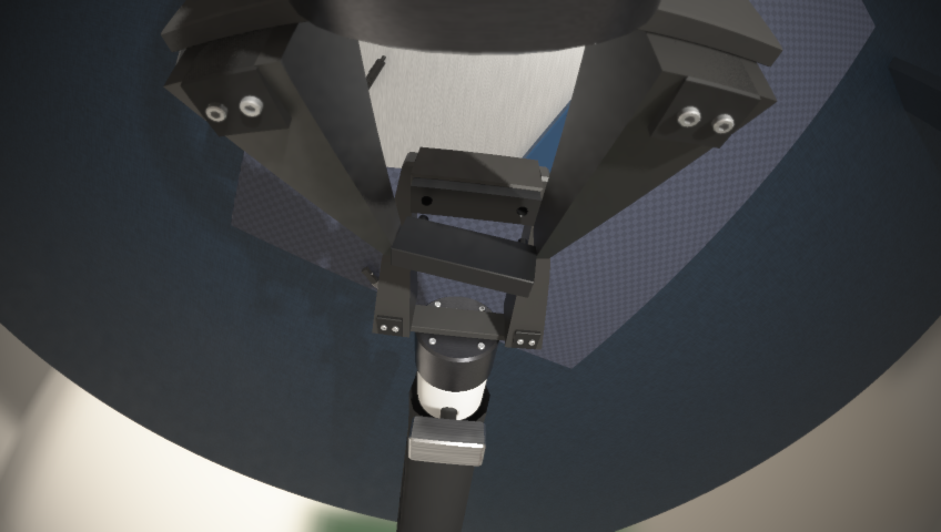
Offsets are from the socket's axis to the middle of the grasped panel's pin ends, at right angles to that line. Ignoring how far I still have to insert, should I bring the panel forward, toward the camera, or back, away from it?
I should bring it forward.
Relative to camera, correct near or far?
Near
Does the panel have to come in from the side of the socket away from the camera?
Yes
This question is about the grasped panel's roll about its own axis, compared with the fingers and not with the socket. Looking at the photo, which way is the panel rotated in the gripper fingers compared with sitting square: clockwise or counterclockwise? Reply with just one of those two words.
clockwise
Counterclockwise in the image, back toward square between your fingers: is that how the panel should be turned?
Yes
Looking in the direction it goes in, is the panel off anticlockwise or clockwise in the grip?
clockwise
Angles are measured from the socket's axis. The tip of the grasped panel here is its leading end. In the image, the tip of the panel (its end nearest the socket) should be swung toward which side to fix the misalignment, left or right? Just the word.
left
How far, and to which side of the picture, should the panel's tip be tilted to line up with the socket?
8° to the left
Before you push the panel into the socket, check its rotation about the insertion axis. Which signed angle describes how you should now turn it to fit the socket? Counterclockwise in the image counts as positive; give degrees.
+3°
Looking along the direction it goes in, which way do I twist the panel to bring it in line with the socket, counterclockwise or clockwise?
Twist it 3° counterclockwise.
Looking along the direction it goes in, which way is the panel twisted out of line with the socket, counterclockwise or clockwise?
It's twisted 3° clockwise out of line.
